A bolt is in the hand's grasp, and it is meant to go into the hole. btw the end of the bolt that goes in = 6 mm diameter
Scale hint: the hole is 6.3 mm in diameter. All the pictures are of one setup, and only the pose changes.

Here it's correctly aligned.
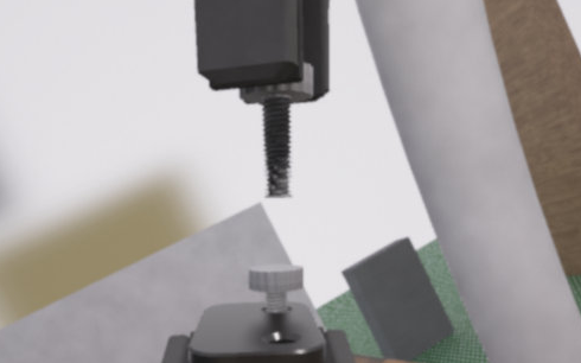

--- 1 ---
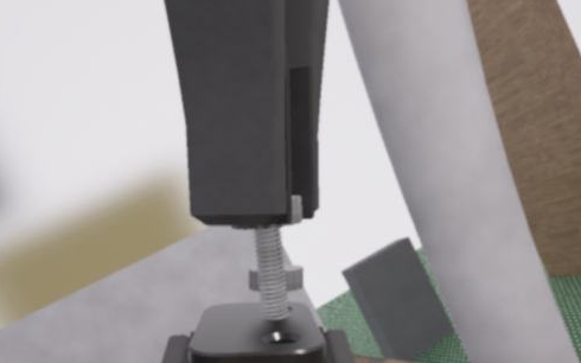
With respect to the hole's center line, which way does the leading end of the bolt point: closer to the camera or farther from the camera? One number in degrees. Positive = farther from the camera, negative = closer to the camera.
2
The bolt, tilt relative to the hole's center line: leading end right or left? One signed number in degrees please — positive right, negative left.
3
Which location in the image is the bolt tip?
[275, 316]
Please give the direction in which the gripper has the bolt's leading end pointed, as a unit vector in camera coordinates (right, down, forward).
[0.09, 0.97, 0.21]
